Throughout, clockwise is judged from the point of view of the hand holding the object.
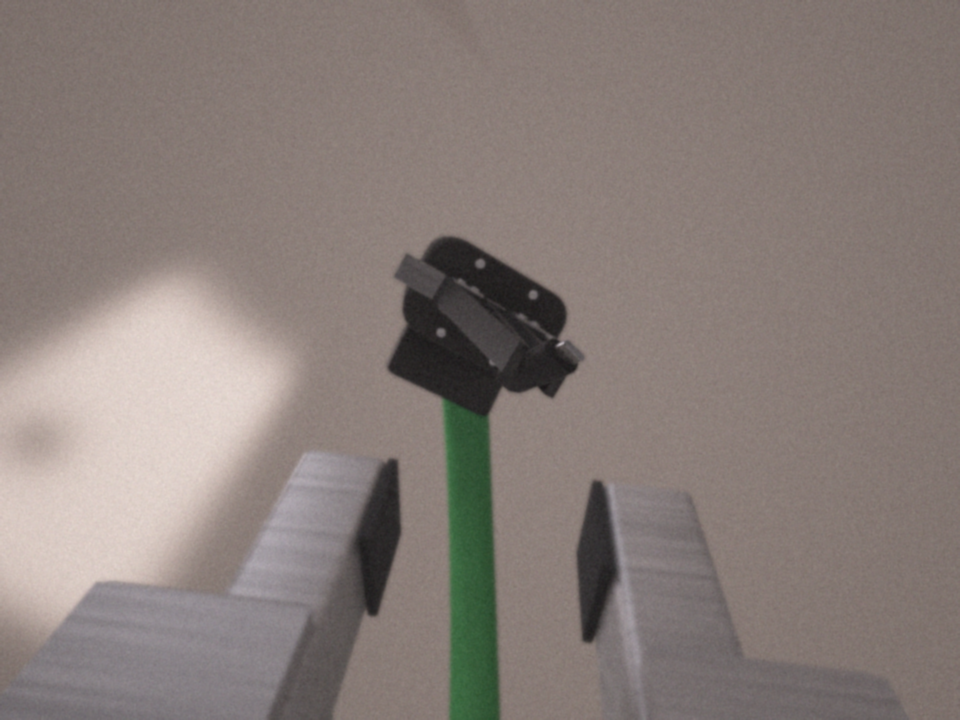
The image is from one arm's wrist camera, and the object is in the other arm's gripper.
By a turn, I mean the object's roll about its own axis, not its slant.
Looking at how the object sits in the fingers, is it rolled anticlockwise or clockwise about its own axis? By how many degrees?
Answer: 16 deg anticlockwise
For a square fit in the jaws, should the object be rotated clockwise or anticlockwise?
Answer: Clockwise
